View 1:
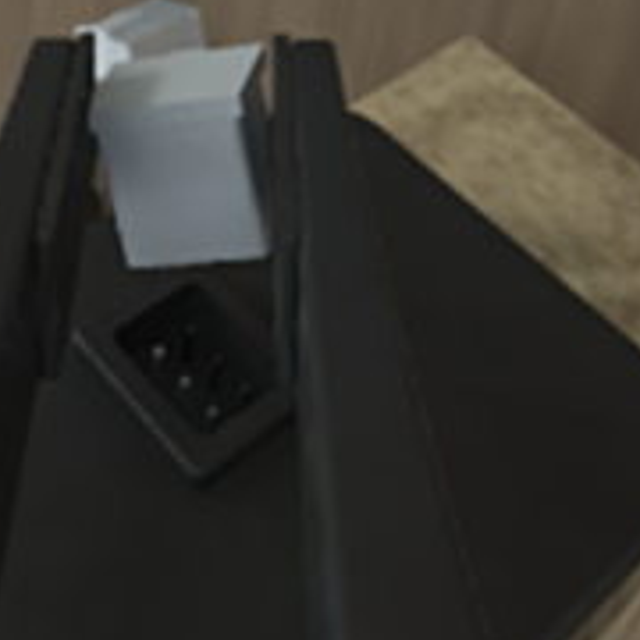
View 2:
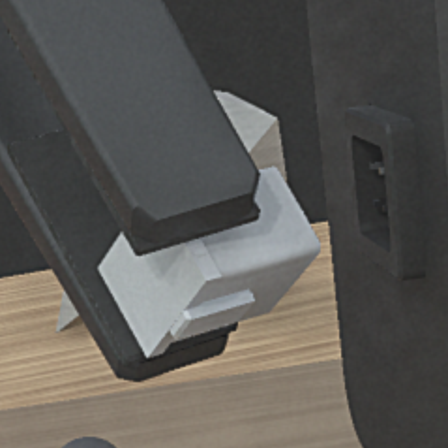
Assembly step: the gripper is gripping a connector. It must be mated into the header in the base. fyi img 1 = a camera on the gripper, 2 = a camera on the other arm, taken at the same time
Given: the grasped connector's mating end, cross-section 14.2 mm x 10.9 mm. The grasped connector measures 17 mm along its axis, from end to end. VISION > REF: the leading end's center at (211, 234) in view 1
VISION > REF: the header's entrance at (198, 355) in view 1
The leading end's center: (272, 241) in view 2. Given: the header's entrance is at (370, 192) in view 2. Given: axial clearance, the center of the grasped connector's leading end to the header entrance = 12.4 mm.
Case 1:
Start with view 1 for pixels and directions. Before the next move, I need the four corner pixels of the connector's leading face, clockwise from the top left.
(157, 211), (291, 198), (269, 258), (126, 270)
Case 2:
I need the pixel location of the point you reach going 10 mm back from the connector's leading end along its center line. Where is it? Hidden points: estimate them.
(187, 140)
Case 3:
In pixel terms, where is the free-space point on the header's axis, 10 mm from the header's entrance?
(207, 290)
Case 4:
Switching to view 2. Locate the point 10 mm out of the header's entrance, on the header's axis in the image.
(283, 204)
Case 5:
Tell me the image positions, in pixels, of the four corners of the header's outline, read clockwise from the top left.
(350, 133), (382, 147), (391, 254), (359, 233)
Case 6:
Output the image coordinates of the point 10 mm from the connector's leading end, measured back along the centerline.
(199, 260)
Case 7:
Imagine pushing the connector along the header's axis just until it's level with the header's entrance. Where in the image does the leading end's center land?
(381, 225)
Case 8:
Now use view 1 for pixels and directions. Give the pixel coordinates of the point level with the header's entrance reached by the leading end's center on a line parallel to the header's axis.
(199, 314)
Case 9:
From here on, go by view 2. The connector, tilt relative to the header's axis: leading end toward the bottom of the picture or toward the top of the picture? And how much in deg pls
5 degrees up
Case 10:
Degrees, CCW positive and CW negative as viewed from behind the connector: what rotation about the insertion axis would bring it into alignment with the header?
-37°
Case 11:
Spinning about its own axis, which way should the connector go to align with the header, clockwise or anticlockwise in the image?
It should go clockwise.
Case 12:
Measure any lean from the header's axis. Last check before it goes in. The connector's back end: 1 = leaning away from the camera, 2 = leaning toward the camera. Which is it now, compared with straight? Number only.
2
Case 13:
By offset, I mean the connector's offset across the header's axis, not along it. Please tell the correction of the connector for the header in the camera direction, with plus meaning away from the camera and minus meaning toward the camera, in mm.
+3.0 mm
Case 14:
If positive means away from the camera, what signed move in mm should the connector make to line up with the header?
+3.0 mm
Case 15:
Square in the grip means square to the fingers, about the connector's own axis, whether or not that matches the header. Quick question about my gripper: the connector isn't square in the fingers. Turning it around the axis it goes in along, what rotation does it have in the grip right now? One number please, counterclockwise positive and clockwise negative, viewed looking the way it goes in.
-13°
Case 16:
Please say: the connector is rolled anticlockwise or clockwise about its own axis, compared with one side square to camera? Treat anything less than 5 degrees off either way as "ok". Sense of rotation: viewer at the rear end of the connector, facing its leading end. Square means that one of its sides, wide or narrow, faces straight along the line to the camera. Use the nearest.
anticlockwise
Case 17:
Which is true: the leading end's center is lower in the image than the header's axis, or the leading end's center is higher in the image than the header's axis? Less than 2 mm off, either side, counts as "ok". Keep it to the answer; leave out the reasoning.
lower
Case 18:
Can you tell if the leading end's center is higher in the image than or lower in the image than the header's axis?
lower
